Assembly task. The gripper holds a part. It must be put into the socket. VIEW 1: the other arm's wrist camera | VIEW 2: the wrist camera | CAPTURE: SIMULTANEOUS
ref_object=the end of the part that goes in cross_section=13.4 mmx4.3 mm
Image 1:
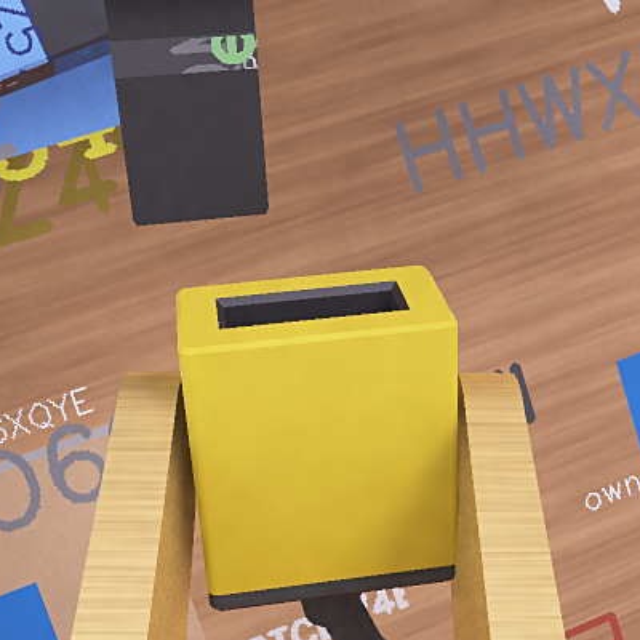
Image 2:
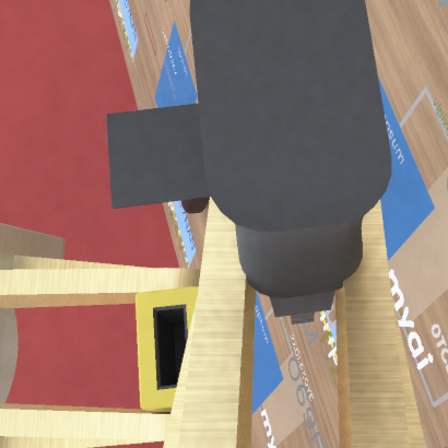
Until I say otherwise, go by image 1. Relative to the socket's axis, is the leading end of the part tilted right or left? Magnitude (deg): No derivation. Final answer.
0 degrees

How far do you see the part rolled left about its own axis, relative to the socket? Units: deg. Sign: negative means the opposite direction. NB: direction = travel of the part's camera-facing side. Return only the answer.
-1

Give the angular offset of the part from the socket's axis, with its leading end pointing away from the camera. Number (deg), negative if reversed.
0

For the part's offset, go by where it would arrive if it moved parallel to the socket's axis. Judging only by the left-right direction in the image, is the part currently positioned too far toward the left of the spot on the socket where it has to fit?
Yes

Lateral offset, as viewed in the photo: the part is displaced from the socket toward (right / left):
Left

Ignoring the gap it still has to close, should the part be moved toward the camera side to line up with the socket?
Yes

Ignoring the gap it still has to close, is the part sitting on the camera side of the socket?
No

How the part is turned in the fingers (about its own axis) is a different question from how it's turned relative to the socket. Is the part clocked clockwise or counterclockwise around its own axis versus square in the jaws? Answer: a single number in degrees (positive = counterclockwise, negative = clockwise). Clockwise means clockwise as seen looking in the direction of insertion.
7

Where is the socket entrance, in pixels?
(311, 303)

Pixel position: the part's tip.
(200, 213)

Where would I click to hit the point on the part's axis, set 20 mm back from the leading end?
(179, 8)

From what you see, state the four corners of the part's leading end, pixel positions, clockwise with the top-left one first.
(136, 212), (261, 201), (265, 214), (137, 226)

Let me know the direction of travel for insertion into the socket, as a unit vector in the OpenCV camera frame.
[0.04, 0.89, 0.45]

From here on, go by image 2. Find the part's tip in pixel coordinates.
(298, 289)

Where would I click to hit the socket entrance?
(171, 346)

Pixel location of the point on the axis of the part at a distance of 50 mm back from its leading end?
(295, 228)

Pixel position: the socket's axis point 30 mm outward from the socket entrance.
(142, 326)

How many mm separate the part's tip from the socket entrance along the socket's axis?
0 mm

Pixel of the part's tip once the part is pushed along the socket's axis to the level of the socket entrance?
(298, 289)

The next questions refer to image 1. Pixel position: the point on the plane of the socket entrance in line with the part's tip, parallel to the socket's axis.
(201, 215)

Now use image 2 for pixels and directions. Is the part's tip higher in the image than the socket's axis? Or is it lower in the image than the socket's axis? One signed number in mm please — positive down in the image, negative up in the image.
-11
